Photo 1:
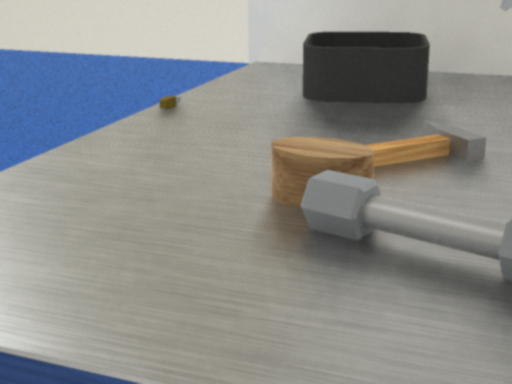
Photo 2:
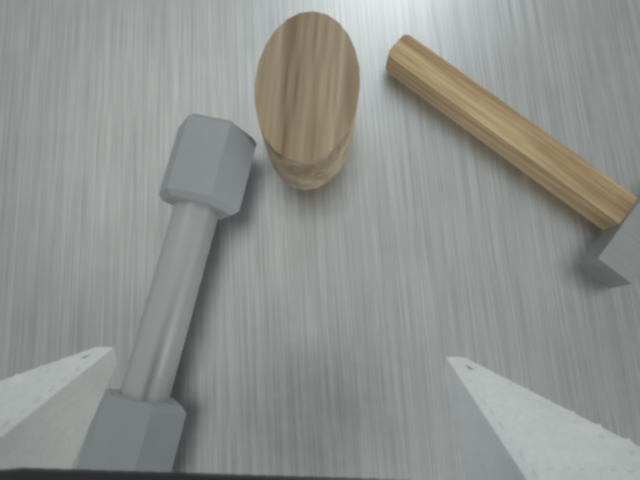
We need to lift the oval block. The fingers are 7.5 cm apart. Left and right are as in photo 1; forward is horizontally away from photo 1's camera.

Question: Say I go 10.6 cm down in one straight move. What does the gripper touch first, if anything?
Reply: Nothing
